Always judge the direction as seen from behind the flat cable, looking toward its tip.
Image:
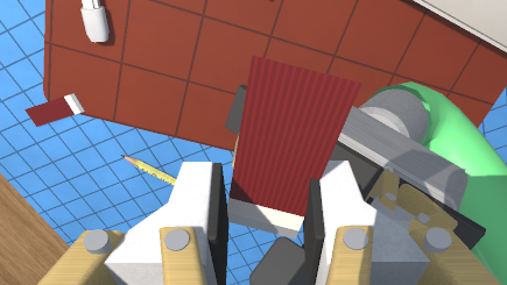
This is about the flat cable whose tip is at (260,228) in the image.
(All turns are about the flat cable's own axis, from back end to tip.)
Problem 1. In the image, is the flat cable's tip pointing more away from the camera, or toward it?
Away

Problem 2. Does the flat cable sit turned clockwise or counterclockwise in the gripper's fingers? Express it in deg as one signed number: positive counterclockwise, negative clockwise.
-12
